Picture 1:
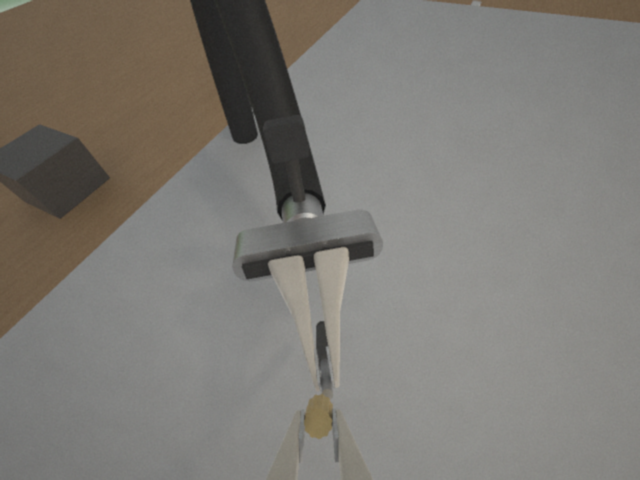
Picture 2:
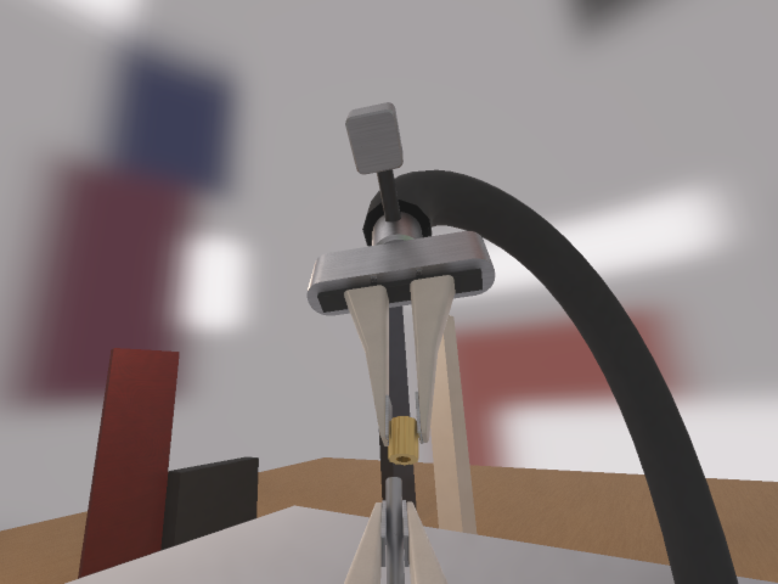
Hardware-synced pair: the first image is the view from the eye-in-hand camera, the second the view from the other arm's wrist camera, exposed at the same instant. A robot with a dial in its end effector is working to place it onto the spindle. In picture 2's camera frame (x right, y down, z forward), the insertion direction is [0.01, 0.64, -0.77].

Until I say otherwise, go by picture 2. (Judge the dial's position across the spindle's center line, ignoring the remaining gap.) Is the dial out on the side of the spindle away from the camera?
Yes
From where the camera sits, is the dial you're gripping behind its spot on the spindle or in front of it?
Behind
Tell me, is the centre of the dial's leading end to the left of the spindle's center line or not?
No
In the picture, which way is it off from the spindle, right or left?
right
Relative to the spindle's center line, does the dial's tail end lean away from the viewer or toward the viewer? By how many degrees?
Toward, 5.3°
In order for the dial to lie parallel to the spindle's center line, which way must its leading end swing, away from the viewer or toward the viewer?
Toward
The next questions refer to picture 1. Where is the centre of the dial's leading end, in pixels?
(320, 407)
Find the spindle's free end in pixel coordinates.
(327, 394)
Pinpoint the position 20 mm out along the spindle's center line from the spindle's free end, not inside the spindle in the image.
(328, 412)
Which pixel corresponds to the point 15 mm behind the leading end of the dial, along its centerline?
(318, 420)
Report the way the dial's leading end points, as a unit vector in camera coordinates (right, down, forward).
[0.06, 0.12, 0.99]
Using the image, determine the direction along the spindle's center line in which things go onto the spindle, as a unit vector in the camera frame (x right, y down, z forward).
[-0.01, 0.04, 1.00]
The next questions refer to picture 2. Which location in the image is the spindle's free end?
(393, 480)
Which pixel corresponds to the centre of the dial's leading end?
(403, 459)
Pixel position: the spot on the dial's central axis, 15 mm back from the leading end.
(404, 428)
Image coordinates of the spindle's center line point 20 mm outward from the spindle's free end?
(393, 438)
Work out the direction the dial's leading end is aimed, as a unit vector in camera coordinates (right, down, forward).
[-0.05, 0.71, -0.70]
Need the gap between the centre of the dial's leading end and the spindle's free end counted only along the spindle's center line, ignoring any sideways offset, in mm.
10 mm
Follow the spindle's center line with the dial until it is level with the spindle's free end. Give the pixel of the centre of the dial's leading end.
(404, 481)
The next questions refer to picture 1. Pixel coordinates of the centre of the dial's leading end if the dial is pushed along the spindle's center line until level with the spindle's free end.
(319, 398)
